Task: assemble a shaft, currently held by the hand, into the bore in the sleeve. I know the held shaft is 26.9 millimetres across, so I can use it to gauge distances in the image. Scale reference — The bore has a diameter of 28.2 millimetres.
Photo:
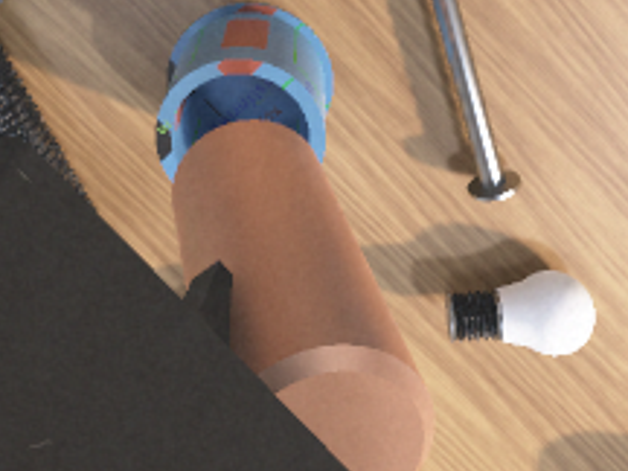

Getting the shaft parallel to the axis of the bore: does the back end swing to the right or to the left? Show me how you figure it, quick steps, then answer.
Tip at (246, 184)
50 mm back along its center line: (302, 364)
If it were straight, that would be at (221, 362)
The difference has a component of 81.4 px to the right
At about 7.63 px/mm, that's 81.4 / 7.63 = 10.7 mm
Its back end leans asin(10.7 / 50) = 12° that way, so its tip points to the left
Answer: Left
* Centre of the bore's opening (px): (240, 139)
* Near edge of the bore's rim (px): (250, 74)
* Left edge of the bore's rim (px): (171, 128)
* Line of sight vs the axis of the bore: 25 deg
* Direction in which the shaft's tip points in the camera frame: [-0.19, -0.31, 0.93]
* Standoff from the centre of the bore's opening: 24.3 mm
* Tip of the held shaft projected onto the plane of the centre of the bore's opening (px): (254, 127)
